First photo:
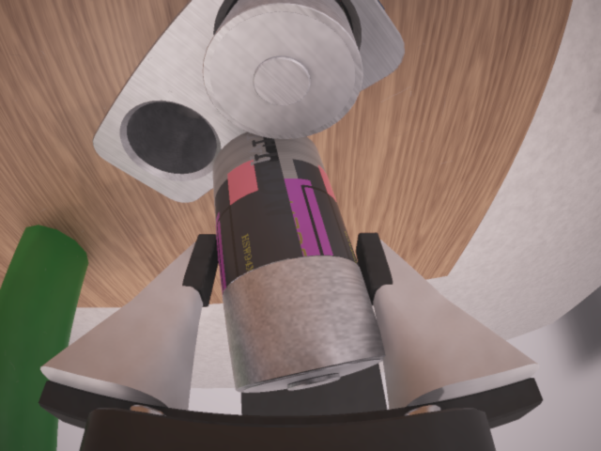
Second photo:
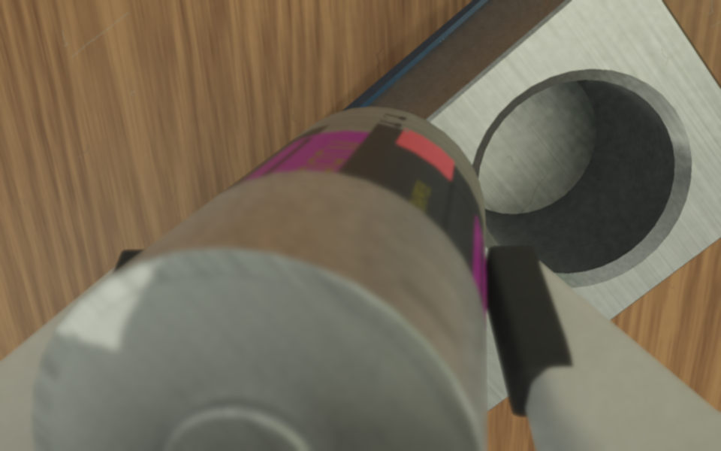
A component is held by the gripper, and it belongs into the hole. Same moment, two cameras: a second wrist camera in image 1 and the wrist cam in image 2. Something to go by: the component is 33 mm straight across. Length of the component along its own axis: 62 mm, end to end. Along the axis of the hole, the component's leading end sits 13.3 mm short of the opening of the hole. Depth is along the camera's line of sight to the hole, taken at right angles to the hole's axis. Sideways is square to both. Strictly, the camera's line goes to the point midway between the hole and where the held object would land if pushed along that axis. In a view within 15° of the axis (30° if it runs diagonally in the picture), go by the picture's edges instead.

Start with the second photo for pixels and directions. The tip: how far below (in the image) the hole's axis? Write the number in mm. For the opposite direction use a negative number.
0.8

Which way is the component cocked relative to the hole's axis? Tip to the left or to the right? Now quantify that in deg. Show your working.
Tip at (374, 215)
50 mm back along its center line: (288, 389)
If it were straight, that would be at (421, 396)
The difference has a component of 132.8 px to the left
At about 11.9 px/mm, that's 132.8 / 11.9 = 11.2 mm
Its tail end leans asin(11.2 / 50) = 13° that way, so its tip points to the right
Answer: 13 degrees right

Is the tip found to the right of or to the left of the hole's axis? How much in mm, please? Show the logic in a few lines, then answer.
Tip at (374, 215), hole at (580, 184)
Gap along the axis ≈ 13.3 mm
Pushed straight in, it lands at (368, 191)
Its miss has a component of 211.8 px to the left
Scale that way ≈ 5.78 px/mm
Offset = 211.8 / 5.78 = 36.6 mm
Answer: 36.6 mm left
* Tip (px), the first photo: (266, 169)
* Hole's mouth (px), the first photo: (168, 145)
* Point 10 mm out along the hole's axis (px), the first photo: (160, 165)
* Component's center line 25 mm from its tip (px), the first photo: (281, 238)
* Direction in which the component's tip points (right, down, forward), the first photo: [-0.21, -0.82, 0.54]
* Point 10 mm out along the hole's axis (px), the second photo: (603, 200)
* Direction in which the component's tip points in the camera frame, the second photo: [0.17, -0.31, 0.93]
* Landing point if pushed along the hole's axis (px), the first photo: (270, 140)
